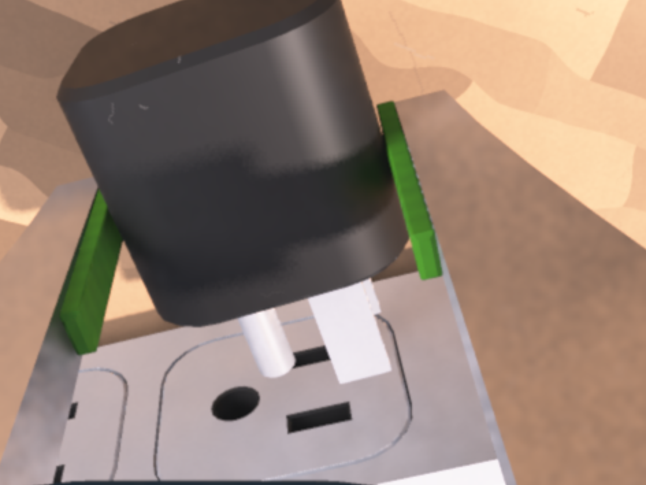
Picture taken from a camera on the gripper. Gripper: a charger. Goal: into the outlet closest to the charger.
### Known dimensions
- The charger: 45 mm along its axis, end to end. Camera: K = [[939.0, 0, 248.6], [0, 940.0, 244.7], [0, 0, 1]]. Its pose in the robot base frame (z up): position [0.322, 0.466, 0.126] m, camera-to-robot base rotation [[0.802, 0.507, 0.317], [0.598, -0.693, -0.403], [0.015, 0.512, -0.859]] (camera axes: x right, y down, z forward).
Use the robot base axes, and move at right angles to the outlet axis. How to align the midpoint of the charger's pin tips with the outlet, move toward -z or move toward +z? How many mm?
3.1 mm -z
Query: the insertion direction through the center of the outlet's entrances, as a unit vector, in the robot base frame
[0.79, -0.61, 0.00]
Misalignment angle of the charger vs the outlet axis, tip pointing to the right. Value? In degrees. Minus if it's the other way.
4
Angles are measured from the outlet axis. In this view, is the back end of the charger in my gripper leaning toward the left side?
Yes
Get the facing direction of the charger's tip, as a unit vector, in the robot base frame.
[0.83, -0.56, 0.05]
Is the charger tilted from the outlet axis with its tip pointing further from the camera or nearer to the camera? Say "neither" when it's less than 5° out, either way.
neither
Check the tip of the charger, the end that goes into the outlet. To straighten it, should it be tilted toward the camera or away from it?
Away from it
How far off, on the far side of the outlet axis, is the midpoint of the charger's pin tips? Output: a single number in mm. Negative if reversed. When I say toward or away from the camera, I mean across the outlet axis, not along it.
-4.1
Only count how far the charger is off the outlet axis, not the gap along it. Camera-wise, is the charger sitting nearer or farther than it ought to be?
nearer
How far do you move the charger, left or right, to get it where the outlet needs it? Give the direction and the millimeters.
7.1 mm left
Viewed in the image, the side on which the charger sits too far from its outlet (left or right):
Right
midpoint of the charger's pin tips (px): (322, 356)
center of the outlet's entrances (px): (277, 393)
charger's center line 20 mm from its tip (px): (271, 222)
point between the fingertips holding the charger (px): (250, 154)
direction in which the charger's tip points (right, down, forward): [0.33, 0.83, 0.44]
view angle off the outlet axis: 51°
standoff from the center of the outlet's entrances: 6.9 mm
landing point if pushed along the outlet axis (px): (334, 396)
